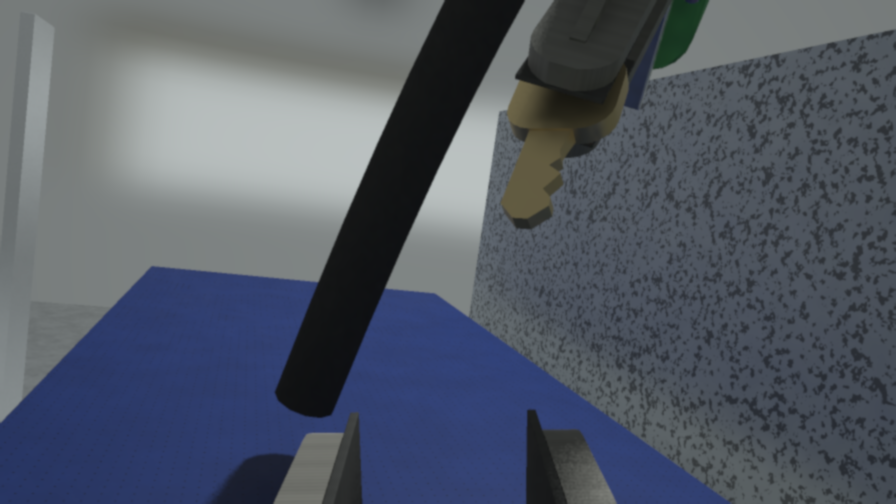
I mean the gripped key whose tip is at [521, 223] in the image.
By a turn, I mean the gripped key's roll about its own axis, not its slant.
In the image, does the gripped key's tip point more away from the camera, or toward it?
toward

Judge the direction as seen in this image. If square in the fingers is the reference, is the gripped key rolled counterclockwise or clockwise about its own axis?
counterclockwise

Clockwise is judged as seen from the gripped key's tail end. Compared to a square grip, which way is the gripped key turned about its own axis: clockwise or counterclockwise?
clockwise

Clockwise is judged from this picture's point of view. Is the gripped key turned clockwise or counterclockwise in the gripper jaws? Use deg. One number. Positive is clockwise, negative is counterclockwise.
-18

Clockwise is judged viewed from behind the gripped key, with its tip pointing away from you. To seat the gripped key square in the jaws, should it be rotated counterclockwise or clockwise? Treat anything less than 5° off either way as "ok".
counterclockwise
